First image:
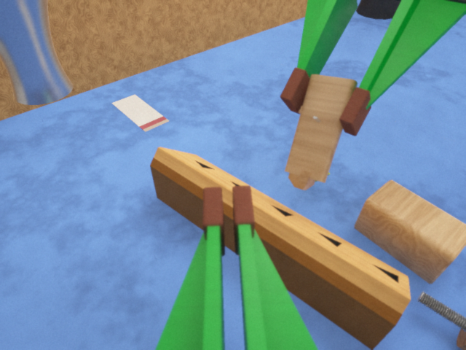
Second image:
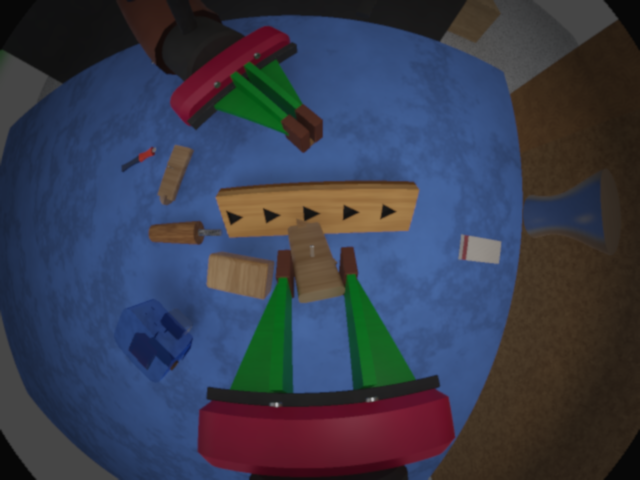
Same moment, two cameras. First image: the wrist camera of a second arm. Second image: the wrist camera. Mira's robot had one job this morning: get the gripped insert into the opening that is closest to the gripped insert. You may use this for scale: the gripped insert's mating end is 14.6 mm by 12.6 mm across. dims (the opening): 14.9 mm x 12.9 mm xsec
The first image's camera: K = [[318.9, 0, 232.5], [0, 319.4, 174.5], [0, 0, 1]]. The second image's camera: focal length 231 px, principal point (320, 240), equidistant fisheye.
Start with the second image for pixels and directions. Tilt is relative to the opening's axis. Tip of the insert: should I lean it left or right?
Right.
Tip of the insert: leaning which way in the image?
Left
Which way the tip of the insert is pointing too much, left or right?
It points too much to the left.
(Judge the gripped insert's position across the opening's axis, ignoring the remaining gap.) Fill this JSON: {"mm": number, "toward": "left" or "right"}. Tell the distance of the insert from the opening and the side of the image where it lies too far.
{"mm": 4.5, "toward": "left"}
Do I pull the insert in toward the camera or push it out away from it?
Push it out away from the camera, 4.3 mm.
